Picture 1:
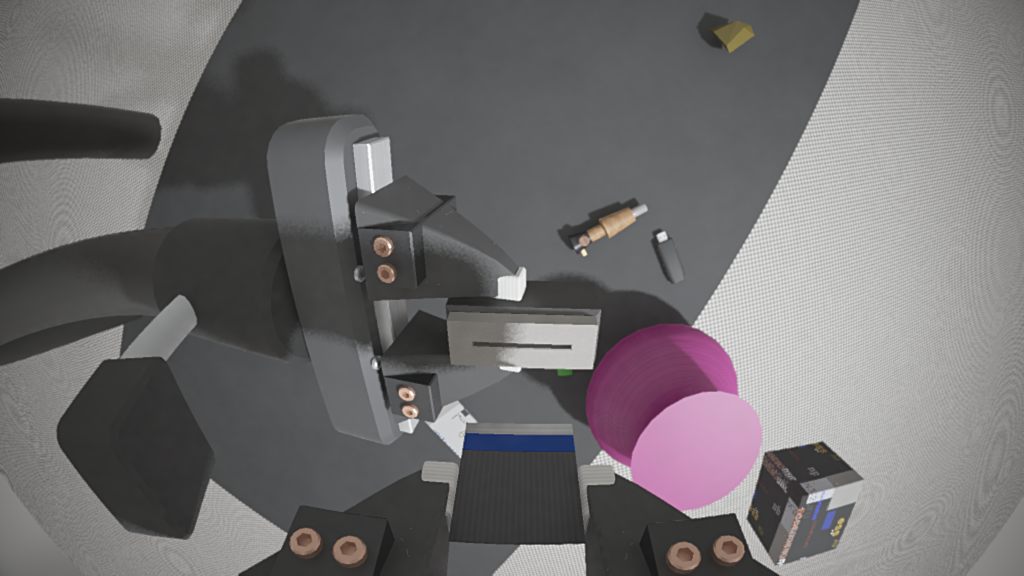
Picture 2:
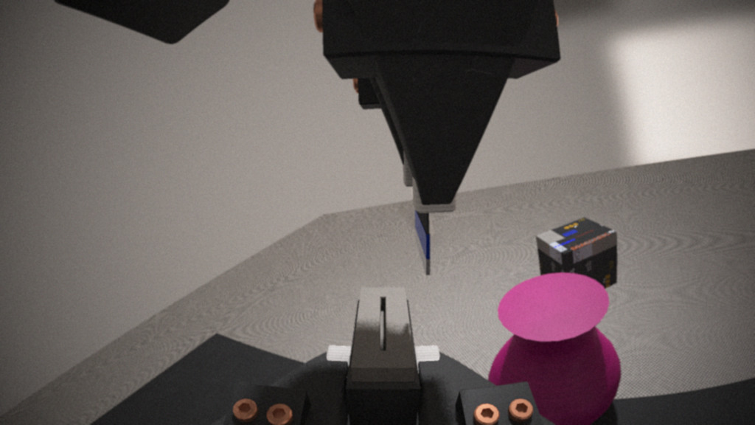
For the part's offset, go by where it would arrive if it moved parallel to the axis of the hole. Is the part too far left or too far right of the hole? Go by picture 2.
right
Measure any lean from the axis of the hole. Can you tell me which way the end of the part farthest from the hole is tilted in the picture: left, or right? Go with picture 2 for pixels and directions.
Left
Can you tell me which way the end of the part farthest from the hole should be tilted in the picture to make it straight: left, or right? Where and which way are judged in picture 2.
Right
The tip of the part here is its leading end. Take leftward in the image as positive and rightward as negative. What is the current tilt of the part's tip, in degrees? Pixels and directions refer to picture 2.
-3°
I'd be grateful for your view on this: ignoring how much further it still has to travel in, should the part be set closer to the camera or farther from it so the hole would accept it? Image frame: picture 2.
closer
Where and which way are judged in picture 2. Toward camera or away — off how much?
1.0 mm away from the camera.
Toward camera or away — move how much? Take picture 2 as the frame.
1.0 mm toward the camera.
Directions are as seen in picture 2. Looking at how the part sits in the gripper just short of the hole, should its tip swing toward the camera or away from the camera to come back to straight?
Its tip should swing 2° away from the camera.
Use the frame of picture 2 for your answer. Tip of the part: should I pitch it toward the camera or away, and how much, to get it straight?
Away, 2°
